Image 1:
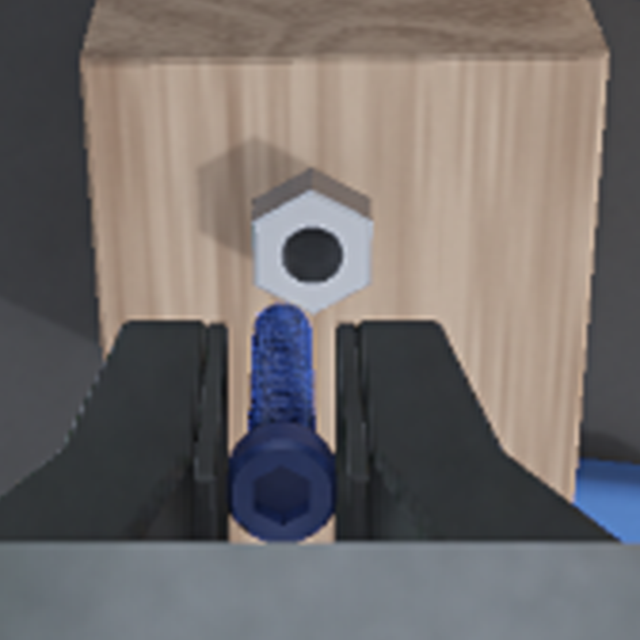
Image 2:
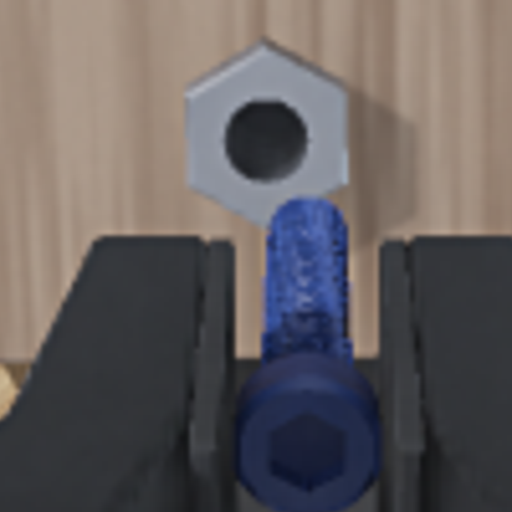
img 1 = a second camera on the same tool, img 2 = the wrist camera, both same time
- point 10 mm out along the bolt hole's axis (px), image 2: [264, 167]
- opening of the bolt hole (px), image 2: [266, 141]
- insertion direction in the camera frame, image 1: [0.01, -0.54, 0.84]

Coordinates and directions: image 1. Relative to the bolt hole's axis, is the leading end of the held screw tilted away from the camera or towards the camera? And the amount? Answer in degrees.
away, 8 deg

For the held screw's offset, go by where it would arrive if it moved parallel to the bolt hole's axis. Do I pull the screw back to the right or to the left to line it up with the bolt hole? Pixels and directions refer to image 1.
right

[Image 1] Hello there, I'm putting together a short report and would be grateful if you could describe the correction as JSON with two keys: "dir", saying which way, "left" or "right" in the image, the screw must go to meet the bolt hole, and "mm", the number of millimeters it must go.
{"dir": "right", "mm": 2.6}
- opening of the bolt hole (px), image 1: [312, 255]
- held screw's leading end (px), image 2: [307, 232]
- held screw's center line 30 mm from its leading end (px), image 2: [307, 430]
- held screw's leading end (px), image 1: [281, 329]
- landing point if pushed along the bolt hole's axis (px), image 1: [283, 231]
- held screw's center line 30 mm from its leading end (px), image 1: [281, 479]
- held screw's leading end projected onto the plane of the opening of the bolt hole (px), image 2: [305, 175]

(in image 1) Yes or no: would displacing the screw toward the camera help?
No
